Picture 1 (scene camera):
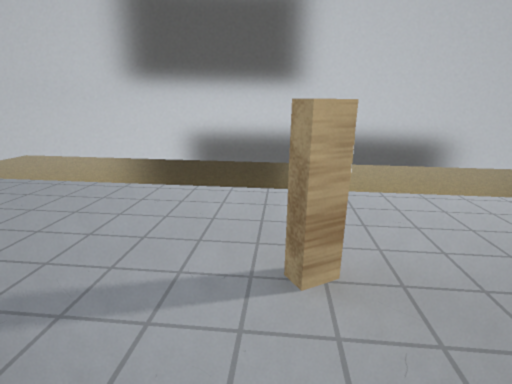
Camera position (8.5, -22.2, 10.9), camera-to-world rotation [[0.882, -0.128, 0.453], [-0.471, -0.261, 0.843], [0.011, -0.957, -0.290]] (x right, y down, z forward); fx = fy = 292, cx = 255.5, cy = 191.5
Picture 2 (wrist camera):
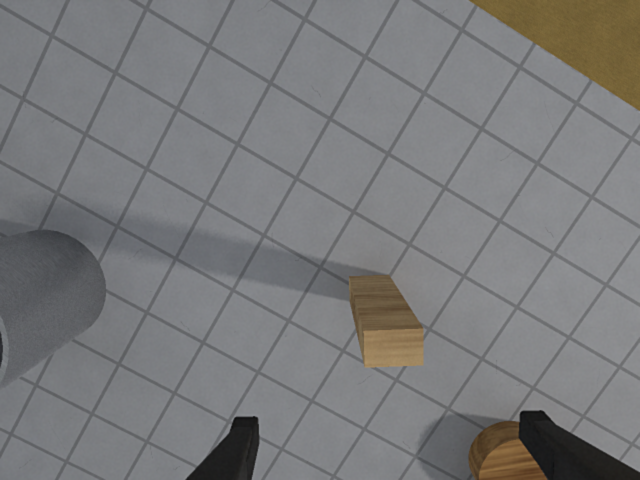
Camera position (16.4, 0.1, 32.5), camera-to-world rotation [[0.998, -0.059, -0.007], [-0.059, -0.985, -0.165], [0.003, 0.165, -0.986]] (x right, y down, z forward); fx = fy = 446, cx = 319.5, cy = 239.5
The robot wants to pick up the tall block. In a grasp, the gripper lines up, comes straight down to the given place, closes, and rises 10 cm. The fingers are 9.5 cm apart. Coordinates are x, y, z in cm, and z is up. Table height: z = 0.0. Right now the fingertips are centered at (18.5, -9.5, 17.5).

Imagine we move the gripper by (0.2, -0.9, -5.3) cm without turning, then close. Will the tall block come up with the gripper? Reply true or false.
false
